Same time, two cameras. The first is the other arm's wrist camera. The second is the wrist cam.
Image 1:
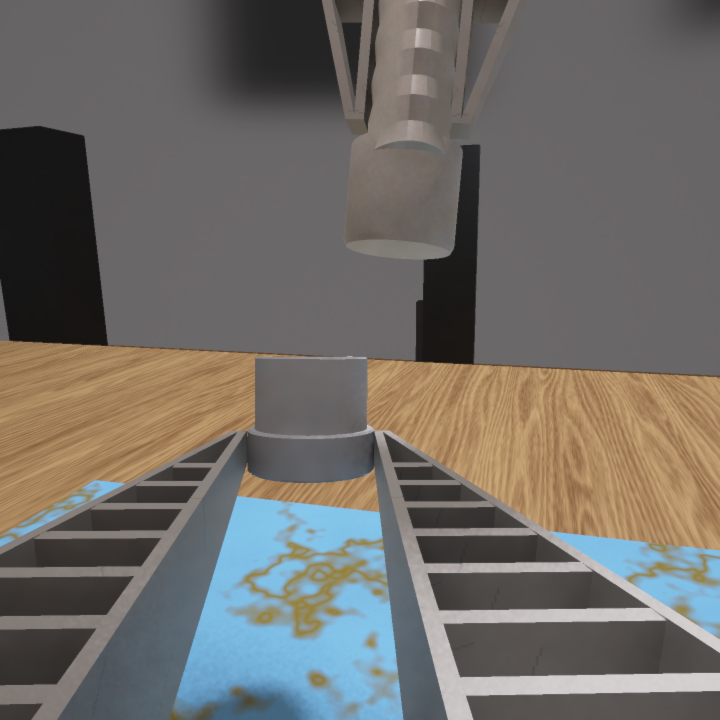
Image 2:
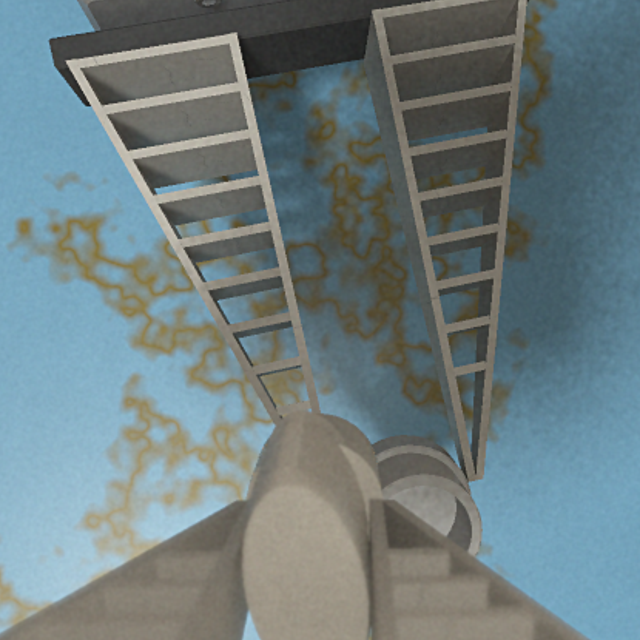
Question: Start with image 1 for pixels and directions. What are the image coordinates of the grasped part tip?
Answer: (397, 250)

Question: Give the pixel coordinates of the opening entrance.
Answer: (311, 356)

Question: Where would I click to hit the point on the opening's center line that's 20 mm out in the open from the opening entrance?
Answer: (312, 262)

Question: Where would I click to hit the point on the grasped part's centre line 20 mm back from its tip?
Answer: (408, 133)

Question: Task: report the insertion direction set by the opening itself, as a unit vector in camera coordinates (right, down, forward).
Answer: [0.00, 1.00, 0.01]

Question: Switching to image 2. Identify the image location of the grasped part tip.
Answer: (318, 470)

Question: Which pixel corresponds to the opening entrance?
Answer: (421, 535)

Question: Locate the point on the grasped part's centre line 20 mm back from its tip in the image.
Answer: (314, 512)

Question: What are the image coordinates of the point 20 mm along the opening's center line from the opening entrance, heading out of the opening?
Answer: (441, 579)

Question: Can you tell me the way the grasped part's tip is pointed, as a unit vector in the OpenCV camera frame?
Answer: [-0.09, -0.19, 0.98]

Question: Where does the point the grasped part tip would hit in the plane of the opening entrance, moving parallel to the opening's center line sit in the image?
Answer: (312, 439)

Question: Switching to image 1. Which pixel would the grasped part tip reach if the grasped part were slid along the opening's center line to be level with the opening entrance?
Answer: (397, 357)

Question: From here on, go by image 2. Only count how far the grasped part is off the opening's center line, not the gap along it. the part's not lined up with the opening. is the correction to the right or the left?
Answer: to the right

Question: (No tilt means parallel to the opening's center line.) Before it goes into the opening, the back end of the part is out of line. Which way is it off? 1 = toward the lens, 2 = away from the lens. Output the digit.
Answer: 1

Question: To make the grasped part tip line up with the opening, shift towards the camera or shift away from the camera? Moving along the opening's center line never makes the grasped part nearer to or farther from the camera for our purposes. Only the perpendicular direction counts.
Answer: away

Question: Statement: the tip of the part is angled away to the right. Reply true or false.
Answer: true

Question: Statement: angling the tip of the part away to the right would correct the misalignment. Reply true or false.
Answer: false

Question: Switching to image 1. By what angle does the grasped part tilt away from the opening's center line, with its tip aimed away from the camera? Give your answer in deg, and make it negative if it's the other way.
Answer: 1

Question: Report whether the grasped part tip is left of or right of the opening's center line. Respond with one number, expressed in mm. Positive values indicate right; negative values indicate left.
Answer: 16.4
